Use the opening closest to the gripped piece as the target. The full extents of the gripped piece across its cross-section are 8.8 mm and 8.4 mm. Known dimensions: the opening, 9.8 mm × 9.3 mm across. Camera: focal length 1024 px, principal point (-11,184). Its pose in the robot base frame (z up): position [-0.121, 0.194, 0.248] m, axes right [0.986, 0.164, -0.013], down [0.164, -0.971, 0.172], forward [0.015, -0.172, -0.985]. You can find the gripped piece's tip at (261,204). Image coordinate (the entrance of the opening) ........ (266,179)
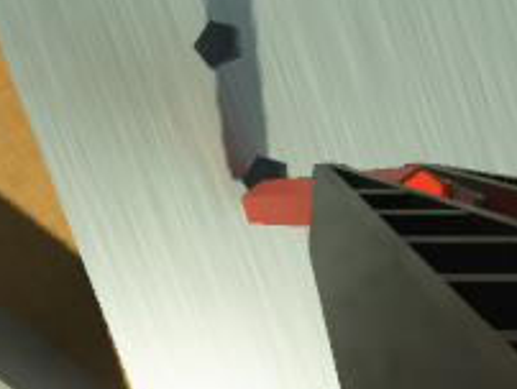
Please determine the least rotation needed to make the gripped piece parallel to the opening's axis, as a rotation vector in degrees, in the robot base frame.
[11, 1, 0]
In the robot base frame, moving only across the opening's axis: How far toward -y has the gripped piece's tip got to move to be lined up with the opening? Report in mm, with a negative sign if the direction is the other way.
-4.2
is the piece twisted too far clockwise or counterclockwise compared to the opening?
clockwise
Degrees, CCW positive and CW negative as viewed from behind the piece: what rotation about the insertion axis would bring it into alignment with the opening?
21°
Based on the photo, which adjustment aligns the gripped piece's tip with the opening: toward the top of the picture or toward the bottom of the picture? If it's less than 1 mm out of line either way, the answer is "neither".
up
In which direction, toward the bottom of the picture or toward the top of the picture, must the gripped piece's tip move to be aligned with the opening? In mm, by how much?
up, 3.8 mm
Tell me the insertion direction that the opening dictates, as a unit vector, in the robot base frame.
[0.00, 0.00, -1.00]
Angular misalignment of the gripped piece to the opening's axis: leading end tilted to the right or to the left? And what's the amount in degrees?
left, 1°
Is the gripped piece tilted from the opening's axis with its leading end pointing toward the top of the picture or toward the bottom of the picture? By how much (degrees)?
down, 11°
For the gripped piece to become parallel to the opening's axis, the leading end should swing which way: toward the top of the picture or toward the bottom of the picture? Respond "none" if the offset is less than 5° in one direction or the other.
up
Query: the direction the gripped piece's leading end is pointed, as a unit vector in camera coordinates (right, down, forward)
[-0.01, 0.02, 1.00]
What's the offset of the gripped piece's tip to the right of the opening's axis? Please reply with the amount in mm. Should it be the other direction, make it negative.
-2.6
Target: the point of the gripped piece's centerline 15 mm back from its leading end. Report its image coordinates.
(284,204)
